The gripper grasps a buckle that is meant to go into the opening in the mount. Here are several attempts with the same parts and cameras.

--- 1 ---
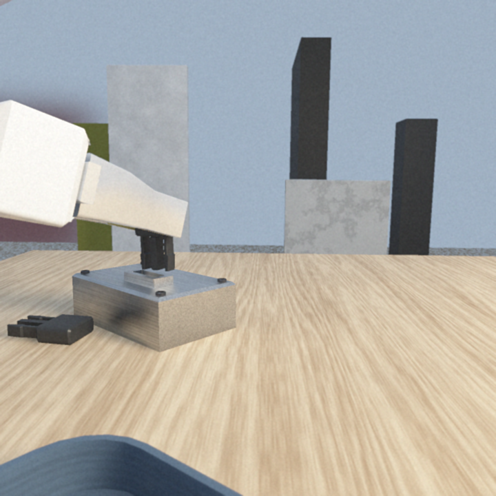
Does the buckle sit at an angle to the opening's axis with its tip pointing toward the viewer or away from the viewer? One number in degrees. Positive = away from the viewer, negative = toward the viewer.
-2
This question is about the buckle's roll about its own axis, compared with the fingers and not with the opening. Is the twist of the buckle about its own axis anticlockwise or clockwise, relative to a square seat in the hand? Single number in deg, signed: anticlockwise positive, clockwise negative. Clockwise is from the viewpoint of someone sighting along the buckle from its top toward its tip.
13
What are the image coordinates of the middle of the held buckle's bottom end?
[158, 269]

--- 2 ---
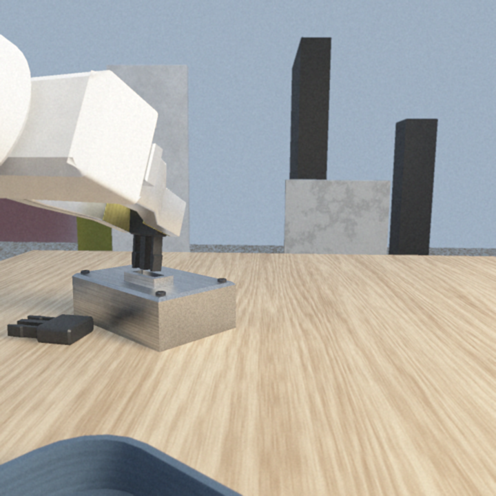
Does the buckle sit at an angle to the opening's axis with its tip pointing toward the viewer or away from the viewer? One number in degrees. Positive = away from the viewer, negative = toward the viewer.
-5
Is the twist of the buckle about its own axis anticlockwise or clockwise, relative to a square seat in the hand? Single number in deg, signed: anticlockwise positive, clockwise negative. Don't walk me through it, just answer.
-16
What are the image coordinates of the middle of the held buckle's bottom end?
[146, 269]

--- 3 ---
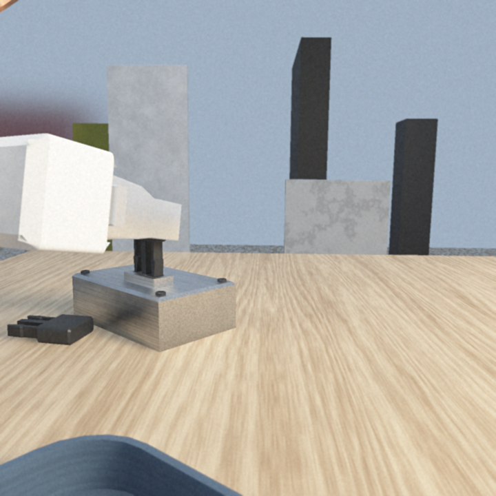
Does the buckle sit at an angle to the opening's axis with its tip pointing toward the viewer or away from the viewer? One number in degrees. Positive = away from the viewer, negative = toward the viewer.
0
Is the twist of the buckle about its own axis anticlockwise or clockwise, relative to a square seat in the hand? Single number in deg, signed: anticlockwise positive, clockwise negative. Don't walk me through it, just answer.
-11
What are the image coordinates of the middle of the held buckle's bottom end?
[148, 273]

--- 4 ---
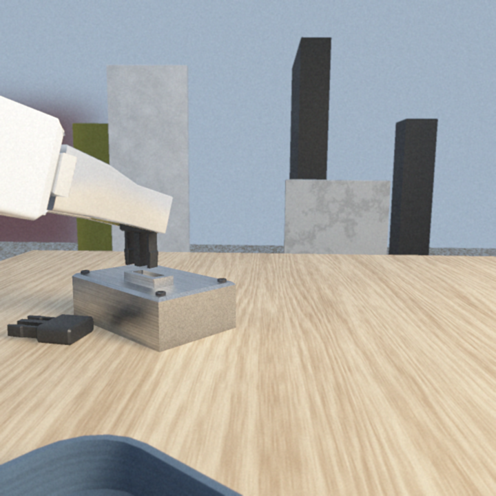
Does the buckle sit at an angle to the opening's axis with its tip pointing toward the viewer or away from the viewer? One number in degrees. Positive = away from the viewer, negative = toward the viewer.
0
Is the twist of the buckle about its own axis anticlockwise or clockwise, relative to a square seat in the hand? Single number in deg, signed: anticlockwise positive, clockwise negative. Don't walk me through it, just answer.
10
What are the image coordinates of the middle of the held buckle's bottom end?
[141, 265]

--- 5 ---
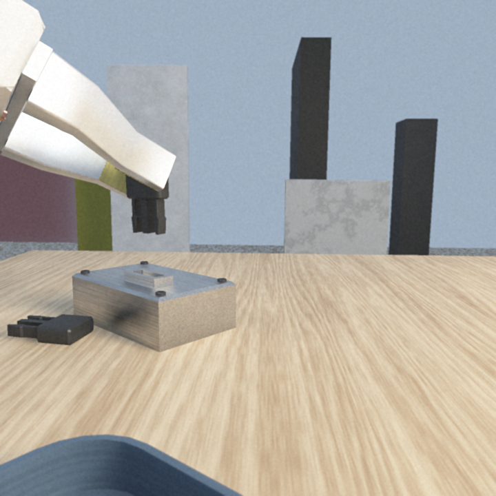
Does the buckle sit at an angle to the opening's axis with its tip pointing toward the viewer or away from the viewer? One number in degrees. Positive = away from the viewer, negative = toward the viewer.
0
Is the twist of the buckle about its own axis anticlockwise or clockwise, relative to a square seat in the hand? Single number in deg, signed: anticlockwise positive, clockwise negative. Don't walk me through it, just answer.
23
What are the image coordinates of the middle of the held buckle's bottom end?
[149, 233]

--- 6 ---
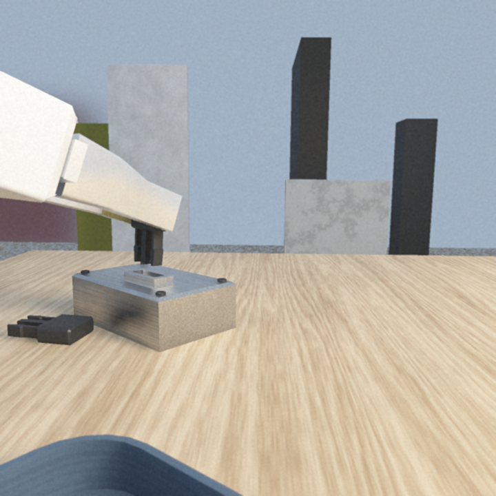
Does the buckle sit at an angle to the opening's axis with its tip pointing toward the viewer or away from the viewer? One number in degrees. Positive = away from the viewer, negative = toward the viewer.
-2
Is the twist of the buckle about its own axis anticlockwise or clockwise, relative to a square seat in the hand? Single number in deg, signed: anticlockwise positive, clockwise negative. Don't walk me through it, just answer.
0
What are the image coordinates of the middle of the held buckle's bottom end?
[147, 263]

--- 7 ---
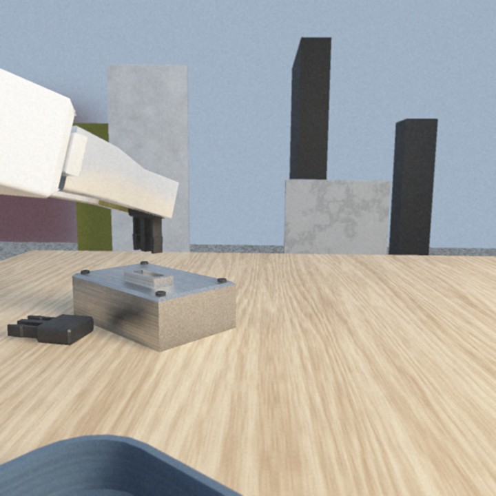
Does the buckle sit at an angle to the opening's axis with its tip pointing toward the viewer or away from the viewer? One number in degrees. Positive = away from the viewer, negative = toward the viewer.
0
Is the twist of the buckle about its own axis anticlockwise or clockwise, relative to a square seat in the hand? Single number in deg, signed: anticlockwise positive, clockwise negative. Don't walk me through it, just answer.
0
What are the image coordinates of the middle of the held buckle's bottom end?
[147, 251]
